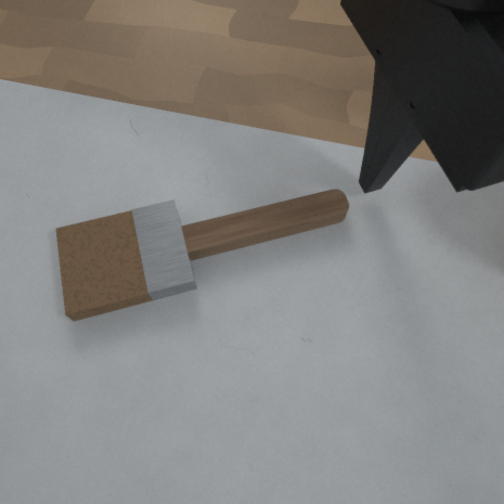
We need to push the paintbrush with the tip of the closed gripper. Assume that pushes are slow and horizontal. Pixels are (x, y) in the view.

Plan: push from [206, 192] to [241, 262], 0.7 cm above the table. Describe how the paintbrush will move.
It slides, and turns clockwise by about 25° (seen from above).
